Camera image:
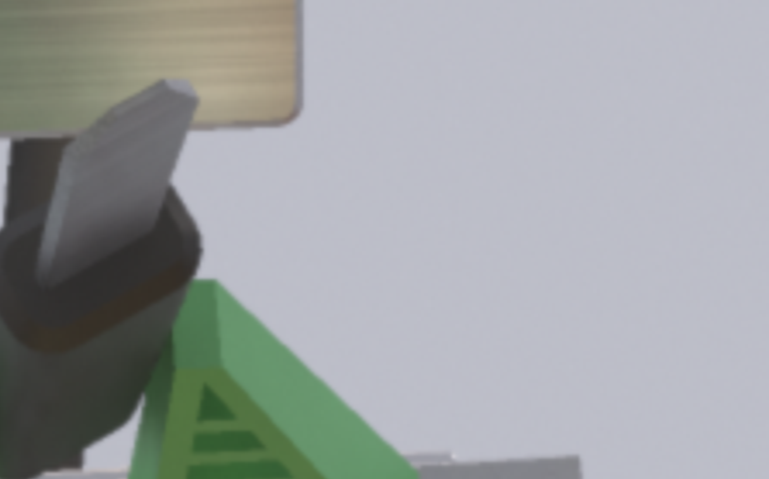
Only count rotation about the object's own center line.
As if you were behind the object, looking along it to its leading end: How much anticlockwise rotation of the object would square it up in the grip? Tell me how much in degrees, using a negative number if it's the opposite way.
27
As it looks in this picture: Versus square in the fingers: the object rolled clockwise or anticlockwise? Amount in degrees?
Anticlockwise, 27 degrees
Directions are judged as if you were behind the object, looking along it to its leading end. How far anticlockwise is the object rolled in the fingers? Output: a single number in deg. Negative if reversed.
-27
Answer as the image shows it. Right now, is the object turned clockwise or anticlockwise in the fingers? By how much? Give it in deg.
Anticlockwise, 27 degrees
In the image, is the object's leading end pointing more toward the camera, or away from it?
Toward
